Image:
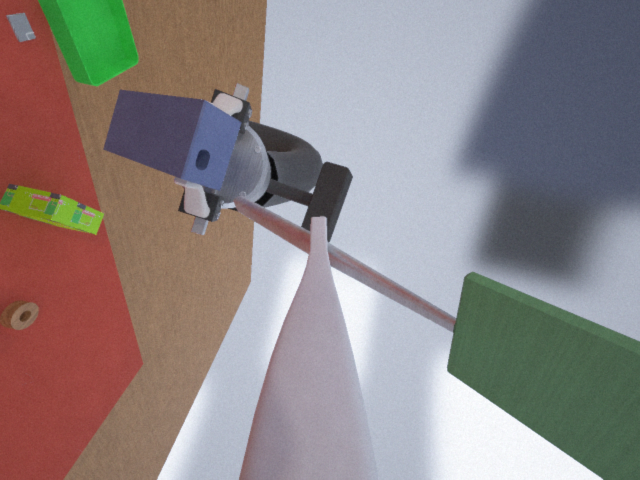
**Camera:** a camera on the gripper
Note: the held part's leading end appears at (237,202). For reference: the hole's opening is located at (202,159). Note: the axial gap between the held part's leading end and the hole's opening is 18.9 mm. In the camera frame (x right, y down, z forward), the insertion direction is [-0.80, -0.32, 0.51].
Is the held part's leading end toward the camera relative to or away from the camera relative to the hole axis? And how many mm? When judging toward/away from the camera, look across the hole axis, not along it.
Away, 9.5 mm
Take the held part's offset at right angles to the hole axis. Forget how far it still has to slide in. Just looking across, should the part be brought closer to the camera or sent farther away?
closer
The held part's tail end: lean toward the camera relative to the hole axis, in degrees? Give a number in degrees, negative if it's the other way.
12
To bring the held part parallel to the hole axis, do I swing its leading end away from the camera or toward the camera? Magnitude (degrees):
Toward, 12°
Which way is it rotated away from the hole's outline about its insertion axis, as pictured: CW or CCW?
CCW
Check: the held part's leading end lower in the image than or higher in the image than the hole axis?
Lower
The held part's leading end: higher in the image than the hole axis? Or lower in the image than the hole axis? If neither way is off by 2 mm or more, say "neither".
Lower
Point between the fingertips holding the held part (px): (319,237)
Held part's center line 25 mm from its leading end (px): (266,218)
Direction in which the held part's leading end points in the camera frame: [-0.65, -0.35, 0.67]
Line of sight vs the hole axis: 34°
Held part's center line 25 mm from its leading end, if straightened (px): (276,217)
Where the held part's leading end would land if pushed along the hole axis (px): (211,192)
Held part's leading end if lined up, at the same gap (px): (229,167)
